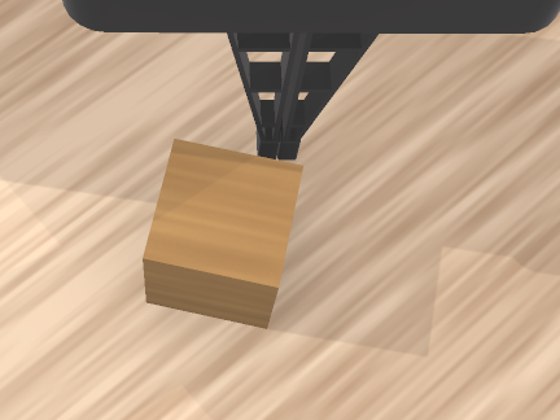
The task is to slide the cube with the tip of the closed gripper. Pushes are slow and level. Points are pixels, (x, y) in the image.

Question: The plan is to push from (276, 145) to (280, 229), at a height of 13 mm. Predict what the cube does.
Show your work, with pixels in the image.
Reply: In the image, it goes mostly down.
The center of mass is at (222, 236). Projected to the push's height, it's at (220, 246).
The push's line passes right of the center of mass.
Pushing down, right of the center of mass, turns it clockwise.
Answer: It slides, and turns clockwise by about 20° (seen from above).
